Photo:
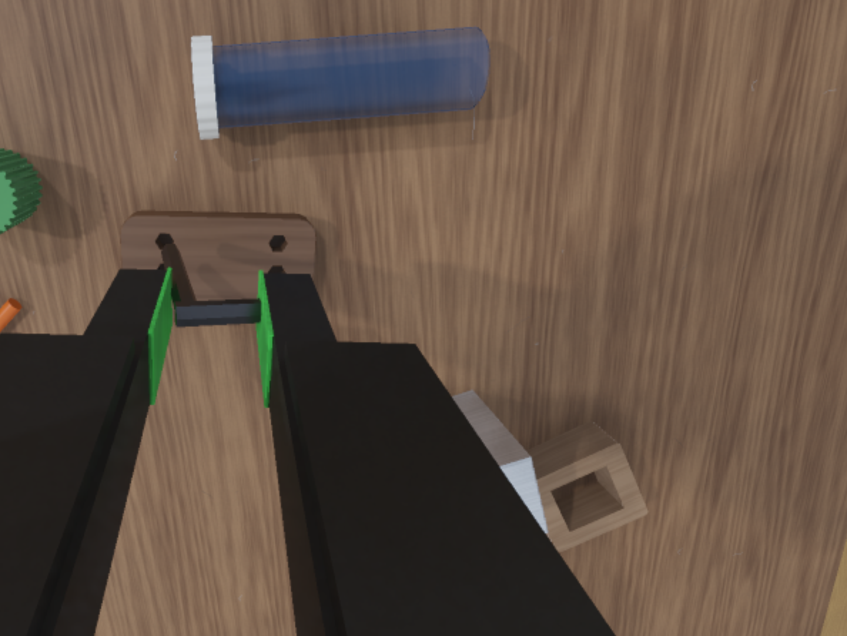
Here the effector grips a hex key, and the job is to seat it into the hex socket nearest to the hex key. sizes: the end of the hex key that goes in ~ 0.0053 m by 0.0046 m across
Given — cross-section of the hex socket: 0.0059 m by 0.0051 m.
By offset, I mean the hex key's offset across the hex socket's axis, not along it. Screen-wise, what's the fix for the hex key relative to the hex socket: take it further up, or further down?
Take it further down on the screen.

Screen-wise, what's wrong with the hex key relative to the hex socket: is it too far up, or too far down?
It's too far up on the screen.

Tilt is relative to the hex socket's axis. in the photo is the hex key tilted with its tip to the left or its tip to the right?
left

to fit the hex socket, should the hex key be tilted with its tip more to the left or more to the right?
right

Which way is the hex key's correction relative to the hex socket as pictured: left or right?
Left

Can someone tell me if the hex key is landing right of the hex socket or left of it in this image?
It's landing right of it.

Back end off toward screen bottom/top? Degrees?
Toward screen bottom, 3.0°
